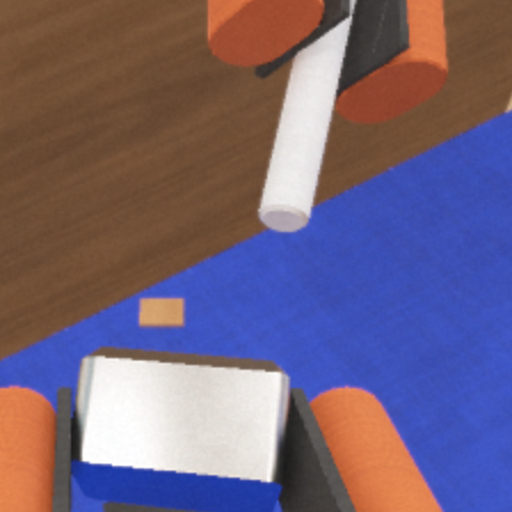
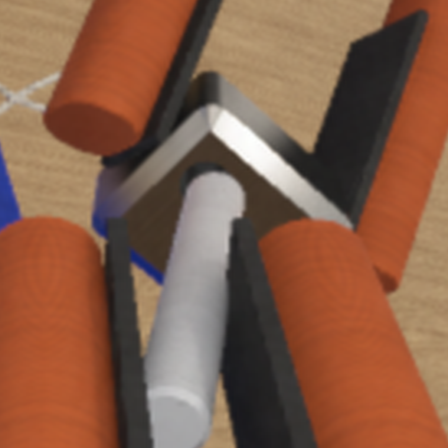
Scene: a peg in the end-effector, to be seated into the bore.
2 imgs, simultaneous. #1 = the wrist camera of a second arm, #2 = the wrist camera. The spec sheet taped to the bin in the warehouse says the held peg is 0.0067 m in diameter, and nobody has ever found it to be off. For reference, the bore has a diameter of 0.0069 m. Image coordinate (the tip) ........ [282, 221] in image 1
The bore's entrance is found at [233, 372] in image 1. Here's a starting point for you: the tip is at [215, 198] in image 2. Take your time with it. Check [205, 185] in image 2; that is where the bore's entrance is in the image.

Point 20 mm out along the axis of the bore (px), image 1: [246, 240]
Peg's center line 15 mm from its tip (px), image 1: [303, 126]
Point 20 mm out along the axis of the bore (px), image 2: [208, 252]
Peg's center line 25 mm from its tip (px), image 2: [197, 286]
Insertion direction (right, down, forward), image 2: [0.12, -0.44, 0.89]
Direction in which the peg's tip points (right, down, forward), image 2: [0.21, -0.39, 0.90]
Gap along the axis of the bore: 20.2 mm
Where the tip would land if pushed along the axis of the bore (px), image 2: [211, 134]
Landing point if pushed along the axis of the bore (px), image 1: [269, 361]

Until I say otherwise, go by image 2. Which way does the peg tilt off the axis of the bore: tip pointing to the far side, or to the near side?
Far side

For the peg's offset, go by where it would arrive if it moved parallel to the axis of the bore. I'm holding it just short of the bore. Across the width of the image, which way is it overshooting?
To the right.

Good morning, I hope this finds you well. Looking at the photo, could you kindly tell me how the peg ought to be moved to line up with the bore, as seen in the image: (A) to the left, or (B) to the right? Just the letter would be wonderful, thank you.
A

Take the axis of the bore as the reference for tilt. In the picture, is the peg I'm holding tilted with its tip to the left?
No

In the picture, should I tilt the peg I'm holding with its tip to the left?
Yes

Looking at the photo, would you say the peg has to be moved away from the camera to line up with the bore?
Yes
